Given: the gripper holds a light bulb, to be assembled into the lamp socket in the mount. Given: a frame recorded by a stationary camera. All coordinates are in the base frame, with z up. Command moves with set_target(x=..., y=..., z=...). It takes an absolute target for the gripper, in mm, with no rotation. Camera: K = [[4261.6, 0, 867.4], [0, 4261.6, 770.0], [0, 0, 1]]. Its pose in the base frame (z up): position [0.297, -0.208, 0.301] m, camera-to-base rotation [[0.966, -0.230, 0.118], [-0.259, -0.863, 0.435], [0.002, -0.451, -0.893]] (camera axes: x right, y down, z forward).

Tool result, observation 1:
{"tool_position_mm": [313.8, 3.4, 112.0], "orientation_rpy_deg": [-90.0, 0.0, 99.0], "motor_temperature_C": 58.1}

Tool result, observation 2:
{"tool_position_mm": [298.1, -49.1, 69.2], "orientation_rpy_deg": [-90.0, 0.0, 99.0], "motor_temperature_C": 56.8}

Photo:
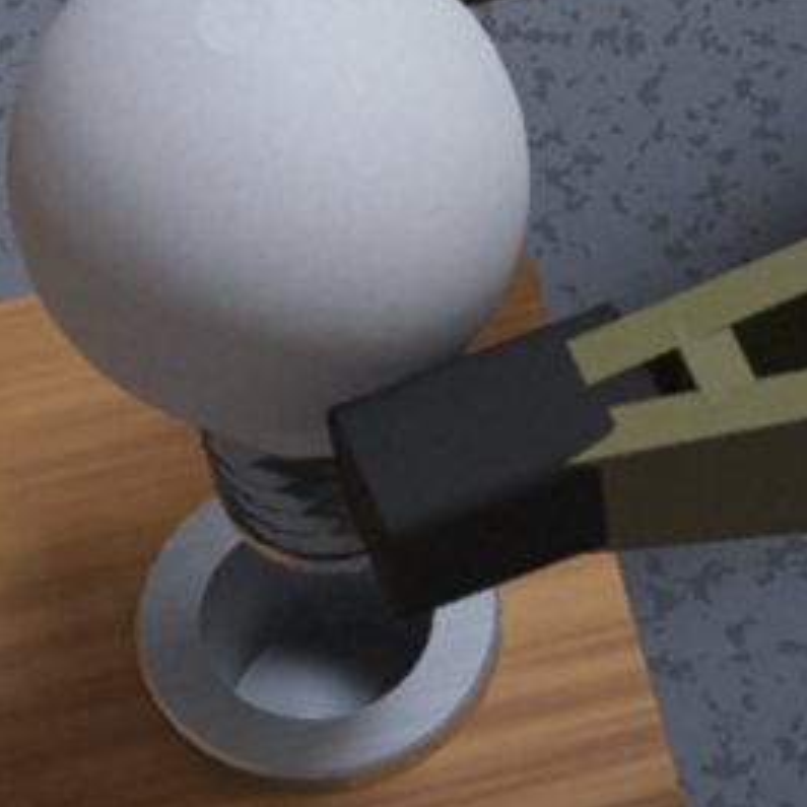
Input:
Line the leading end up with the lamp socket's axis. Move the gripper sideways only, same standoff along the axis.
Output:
set_target(x=294.7, y=-49.4, z=69.2)
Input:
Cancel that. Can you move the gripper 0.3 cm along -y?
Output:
set_target(x=298.1, y=-52.1, z=69.2)
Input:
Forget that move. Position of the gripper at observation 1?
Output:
[313.8, 3.4, 112.0]
